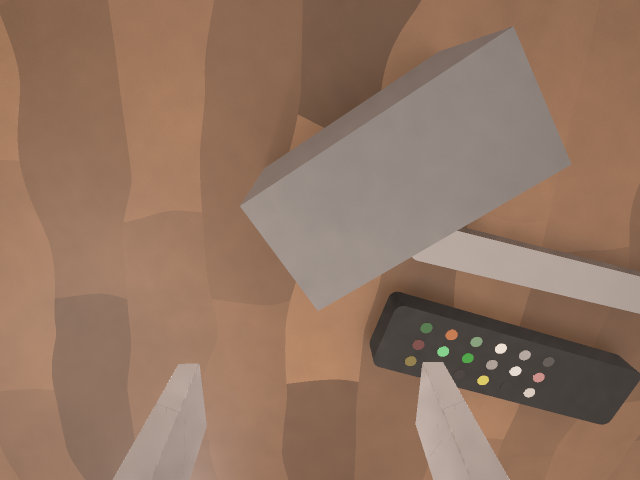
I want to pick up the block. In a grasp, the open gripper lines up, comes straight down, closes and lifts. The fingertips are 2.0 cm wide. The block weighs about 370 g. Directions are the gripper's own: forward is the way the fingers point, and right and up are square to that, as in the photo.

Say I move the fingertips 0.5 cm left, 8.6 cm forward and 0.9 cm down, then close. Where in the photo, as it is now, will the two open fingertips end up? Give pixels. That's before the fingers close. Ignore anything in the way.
[240, 279] and [358, 279]

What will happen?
It slips out as the fingers close.

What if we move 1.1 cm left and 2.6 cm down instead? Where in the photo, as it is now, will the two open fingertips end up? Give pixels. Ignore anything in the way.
[173, 473] and [372, 471]

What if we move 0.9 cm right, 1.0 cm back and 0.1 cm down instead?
[231, 429] and [467, 426]
